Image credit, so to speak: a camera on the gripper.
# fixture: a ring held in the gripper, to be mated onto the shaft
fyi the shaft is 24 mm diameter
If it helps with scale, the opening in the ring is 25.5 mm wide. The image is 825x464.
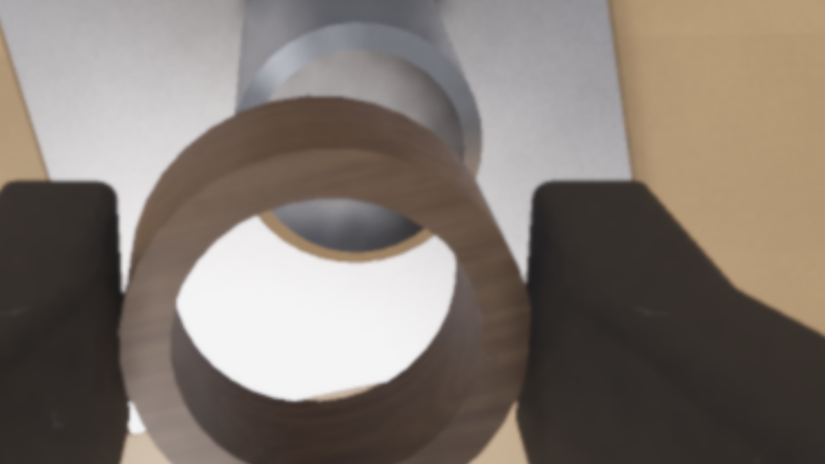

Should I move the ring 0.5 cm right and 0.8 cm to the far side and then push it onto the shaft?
Not yet. That move goes the wrong way. Tilt the ring's tail end 2.4° left, pivoting on its leading end. Shift the ring 0.5 cm right and 0.8 cm to the near side. Then push it straight on.

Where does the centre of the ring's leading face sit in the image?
(315, 275)

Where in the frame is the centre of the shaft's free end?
(358, 154)

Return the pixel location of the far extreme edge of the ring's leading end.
(333, 436)

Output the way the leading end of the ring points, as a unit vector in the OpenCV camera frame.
[-0.06, -0.44, 0.90]

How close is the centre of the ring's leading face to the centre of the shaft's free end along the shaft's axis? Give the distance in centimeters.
1.0 cm

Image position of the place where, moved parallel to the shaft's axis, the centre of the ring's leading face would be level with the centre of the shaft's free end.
(312, 234)
